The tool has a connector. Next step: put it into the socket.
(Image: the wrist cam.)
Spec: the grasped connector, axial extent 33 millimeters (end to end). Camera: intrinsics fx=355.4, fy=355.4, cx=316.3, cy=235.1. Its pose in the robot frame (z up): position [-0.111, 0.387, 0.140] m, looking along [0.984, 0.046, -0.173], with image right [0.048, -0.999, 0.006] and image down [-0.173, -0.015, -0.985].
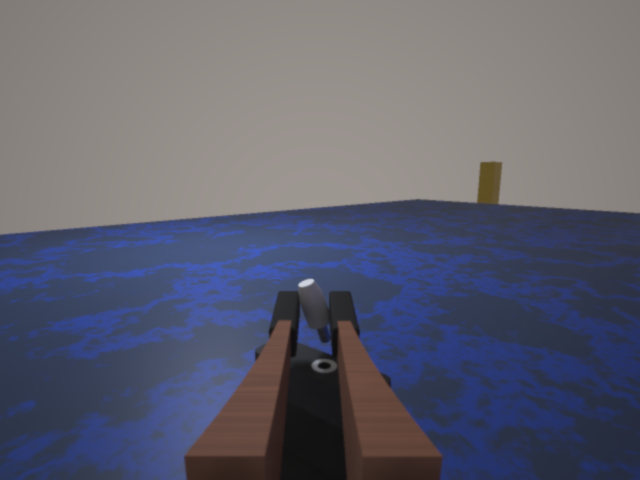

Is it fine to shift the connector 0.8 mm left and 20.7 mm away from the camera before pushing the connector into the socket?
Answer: No. That move goes the wrong way. Swing the connector's rear end 18° right and 6° away from the camera, pivoting on its tip. Move the connector 0.8 mm left and 20.7 mm towards the camera. Then push it straight in.
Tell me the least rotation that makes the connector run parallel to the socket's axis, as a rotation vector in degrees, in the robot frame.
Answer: [18, 6, 0]
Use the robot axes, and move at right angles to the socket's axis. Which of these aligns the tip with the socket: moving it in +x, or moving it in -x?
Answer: -x
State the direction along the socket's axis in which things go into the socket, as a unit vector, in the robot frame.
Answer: [0.00, 0.00, -1.00]
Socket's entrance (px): (324, 365)
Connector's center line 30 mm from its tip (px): (308, 288)
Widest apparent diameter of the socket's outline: 14 px
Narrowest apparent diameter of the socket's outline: 7 px
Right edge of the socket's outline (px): (331, 365)
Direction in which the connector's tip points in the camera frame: [0.30, 0.92, 0.25]
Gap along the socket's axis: 1.7 mm
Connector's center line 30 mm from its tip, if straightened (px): (327, 283)
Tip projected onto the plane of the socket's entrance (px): (326, 344)
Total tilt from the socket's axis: 19°
